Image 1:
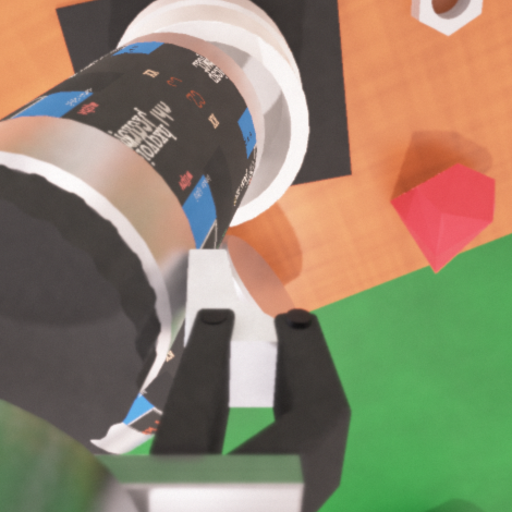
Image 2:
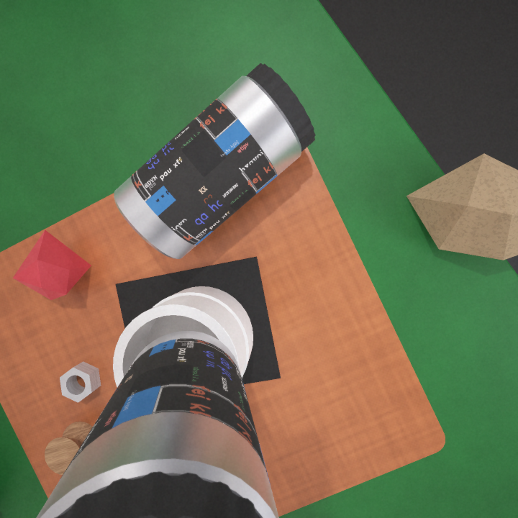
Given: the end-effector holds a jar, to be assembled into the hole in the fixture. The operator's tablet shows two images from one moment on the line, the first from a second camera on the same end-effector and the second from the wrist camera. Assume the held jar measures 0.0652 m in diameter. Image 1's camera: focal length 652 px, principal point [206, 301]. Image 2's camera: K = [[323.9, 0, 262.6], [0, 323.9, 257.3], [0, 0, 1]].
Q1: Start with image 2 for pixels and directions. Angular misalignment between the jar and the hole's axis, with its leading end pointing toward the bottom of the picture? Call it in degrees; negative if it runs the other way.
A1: 0
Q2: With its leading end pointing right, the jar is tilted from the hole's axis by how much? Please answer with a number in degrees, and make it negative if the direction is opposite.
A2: -14
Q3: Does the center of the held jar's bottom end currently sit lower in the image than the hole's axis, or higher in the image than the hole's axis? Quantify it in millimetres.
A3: Lower, 5.7 mm
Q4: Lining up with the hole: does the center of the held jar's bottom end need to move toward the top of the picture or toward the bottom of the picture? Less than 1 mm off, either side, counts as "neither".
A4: Up
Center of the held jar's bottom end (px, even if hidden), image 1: [175, 127]
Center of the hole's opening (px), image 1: [202, 134]
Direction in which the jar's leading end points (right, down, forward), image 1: [0.24, -0.53, 0.81]
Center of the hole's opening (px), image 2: [175, 368]
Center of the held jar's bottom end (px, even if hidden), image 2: [185, 384]
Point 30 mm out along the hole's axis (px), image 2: [155, 390]
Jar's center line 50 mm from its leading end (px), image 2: [178, 434]
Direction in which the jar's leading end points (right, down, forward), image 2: [-0.17, -0.04, 0.98]
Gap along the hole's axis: 9.5 mm
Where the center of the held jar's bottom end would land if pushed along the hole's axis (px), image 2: [190, 378]
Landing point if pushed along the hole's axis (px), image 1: [176, 119]
